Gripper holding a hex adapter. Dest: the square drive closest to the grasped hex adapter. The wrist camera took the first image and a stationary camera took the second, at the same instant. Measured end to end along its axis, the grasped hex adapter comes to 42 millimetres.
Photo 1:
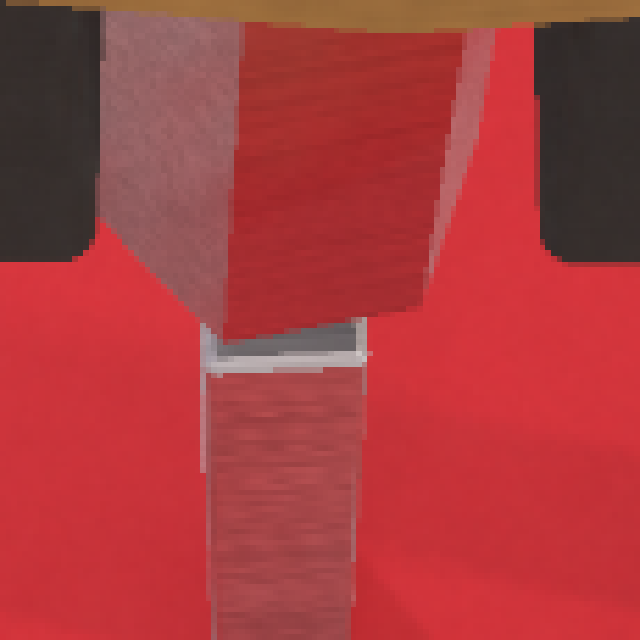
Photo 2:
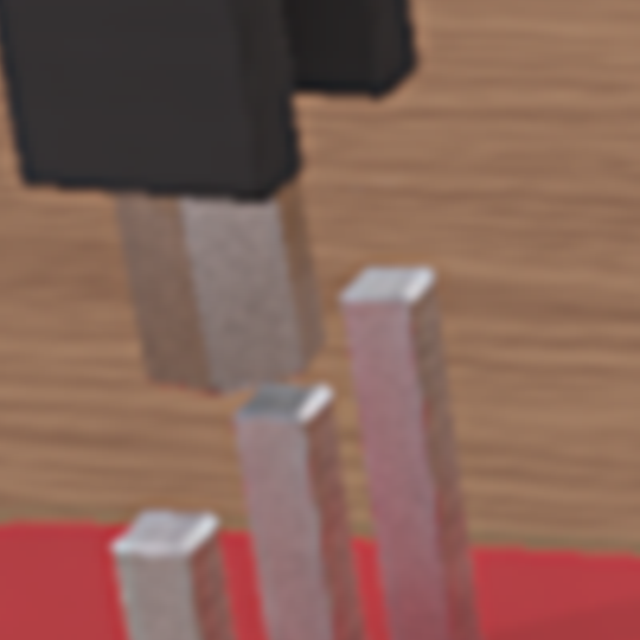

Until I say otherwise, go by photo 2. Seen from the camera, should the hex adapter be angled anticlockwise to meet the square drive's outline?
No
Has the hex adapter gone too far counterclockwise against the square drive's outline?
Yes
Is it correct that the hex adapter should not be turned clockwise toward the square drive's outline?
No
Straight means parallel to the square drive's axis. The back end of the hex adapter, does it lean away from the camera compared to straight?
Yes
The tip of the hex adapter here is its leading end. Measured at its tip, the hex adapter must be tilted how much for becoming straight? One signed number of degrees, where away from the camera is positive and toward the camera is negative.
+3°
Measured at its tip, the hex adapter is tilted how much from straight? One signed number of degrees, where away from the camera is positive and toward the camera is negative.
-3°
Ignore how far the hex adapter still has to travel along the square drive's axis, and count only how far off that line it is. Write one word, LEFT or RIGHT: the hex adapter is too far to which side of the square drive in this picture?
LEFT
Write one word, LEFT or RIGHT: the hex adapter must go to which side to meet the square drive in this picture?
RIGHT
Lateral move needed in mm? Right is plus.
3 mm
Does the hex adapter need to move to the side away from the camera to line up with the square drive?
No
